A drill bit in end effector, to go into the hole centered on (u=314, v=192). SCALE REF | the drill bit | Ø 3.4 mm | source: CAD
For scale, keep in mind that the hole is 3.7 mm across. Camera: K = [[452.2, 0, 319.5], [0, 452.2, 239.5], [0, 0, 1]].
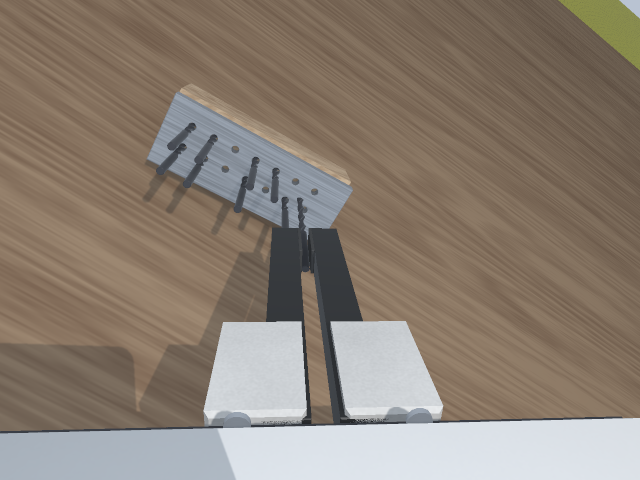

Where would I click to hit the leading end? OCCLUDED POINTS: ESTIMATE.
[300, 198]

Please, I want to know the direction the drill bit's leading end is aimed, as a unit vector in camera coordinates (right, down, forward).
[-0.07, -0.54, 0.84]

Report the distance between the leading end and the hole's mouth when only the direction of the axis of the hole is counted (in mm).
10.6 mm

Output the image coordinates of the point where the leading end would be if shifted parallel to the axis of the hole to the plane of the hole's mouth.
[299, 192]

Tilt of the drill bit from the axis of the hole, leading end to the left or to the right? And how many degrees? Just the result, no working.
Right, 1°

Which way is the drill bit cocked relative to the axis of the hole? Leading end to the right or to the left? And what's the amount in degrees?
Right, 1°

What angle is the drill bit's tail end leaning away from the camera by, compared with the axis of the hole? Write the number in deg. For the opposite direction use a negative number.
+9

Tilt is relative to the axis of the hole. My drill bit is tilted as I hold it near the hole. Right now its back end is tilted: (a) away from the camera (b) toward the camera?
a
